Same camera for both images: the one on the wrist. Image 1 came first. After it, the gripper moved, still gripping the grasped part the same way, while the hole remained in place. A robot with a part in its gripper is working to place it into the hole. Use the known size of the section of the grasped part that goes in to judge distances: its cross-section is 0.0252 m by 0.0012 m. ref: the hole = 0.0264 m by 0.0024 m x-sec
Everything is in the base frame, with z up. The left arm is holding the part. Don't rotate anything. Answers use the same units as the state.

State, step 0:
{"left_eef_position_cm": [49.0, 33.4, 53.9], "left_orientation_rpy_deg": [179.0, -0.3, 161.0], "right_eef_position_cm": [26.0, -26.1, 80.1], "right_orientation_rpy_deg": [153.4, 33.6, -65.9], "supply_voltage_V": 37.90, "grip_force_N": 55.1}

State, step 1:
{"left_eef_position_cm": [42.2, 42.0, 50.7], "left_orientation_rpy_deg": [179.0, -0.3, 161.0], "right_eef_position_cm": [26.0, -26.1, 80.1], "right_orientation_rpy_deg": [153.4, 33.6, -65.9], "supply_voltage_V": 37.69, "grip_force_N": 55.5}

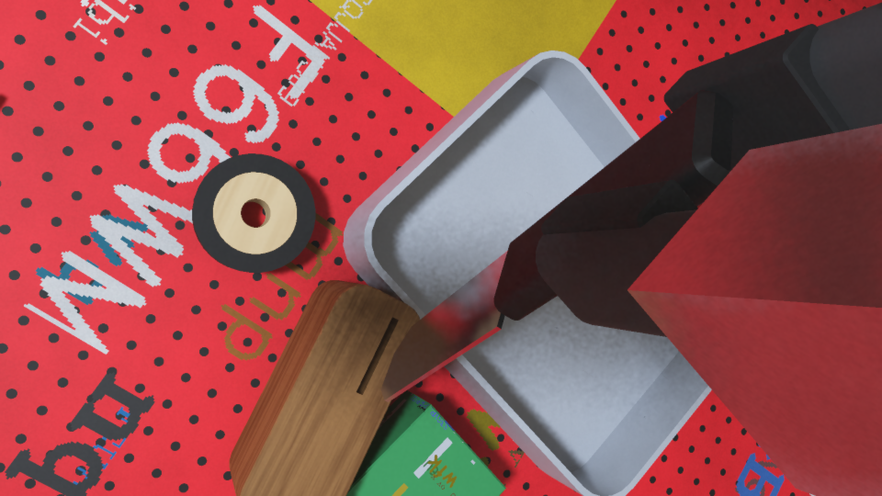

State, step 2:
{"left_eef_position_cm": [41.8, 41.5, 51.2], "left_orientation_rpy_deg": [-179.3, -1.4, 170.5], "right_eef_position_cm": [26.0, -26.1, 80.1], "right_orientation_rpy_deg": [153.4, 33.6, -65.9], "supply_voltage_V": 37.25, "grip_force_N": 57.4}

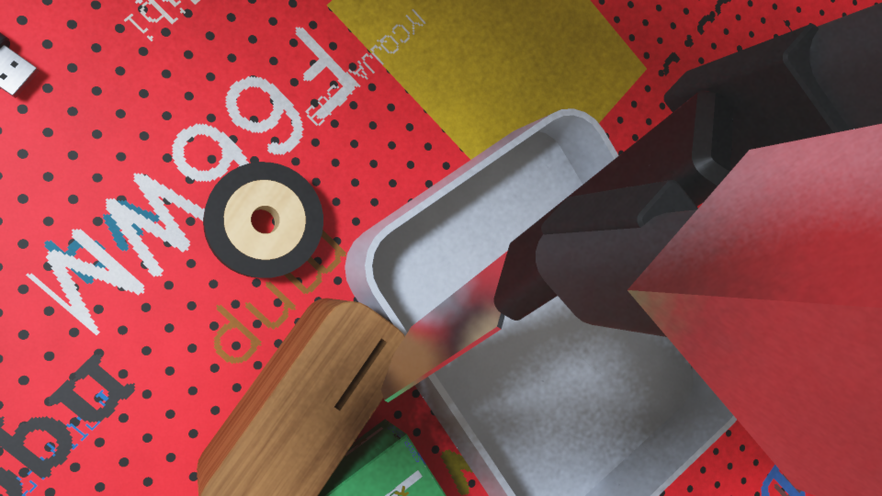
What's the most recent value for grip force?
57.4 N
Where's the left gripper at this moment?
[41.8, 41.5, 51.2]
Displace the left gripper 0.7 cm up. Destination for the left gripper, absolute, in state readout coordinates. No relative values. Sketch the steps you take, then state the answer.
Now at [41.8, 41.5, 51.2]
Move by [0.0, 0.0, 0.7]
x: 41.8 + 0.0 = 41.8
y: 41.5 + 0.0 = 41.5
z: 51.2 + 0.7 = 51.9
Answer: [41.8, 41.5, 51.9]
